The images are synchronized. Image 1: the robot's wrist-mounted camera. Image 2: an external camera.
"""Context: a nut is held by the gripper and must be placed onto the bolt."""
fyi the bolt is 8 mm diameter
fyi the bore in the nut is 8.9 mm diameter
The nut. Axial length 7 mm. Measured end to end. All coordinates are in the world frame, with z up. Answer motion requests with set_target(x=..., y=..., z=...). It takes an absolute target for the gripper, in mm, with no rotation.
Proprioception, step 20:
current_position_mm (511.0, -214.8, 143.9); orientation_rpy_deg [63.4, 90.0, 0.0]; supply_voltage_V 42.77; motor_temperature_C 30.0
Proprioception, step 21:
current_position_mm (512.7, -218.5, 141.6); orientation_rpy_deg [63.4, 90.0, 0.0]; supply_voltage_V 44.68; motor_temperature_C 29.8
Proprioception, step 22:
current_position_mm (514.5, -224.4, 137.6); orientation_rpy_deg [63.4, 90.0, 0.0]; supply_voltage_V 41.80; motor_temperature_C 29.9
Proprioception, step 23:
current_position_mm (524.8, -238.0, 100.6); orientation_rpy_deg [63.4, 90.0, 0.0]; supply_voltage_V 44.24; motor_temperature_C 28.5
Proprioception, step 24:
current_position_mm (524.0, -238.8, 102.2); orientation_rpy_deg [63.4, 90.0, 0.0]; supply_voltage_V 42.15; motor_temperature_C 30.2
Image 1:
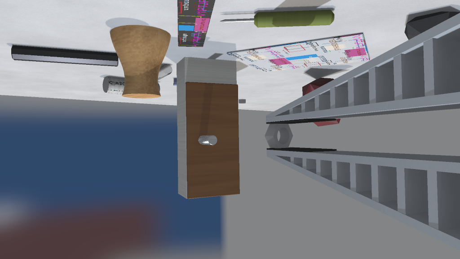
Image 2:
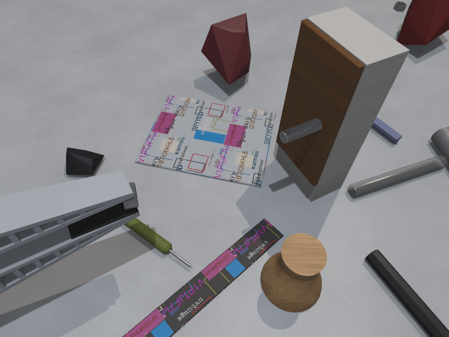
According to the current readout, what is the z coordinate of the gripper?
102.2

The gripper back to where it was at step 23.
set_target(x=524.8, y=-238.0, z=100.6)
